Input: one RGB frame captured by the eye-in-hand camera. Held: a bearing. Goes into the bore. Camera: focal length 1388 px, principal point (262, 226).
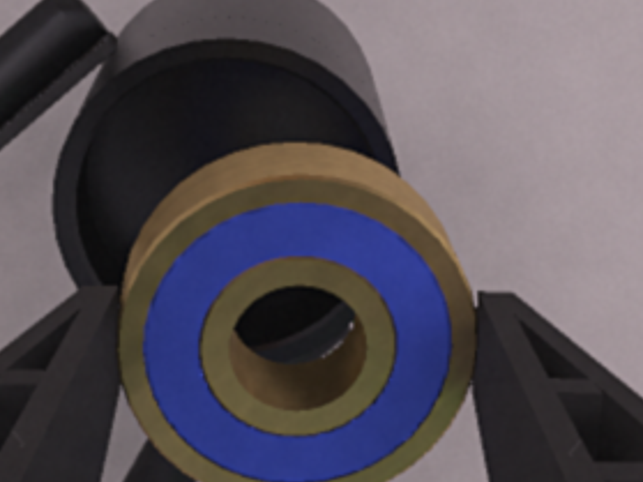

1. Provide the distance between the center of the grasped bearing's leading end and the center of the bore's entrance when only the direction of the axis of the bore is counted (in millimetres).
17.0
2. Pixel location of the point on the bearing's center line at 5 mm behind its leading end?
(295, 329)
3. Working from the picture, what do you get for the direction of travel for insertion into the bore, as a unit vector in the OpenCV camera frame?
[0.01, -0.34, 0.94]
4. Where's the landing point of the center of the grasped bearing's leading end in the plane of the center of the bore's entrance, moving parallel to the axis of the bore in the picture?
(289, 236)
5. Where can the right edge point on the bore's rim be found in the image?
(380, 215)
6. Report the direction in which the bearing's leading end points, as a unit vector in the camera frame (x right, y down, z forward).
[-0.03, -0.34, 0.94]
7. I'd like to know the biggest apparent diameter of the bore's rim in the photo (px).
305
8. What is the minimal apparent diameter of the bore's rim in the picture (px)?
286
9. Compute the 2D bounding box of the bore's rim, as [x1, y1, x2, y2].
[75, 62, 380, 350]
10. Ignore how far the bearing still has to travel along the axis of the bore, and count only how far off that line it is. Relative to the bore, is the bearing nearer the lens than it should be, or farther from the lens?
Farther
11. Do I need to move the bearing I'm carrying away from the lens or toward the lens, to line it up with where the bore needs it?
I need to move it toward the lens.
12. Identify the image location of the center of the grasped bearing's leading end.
(292, 305)
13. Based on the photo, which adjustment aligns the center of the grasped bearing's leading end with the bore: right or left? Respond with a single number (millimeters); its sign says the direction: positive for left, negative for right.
6.1
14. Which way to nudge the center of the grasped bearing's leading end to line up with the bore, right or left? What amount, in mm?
6.1 mm left
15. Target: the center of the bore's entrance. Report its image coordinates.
(227, 211)
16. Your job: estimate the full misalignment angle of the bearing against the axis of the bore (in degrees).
2
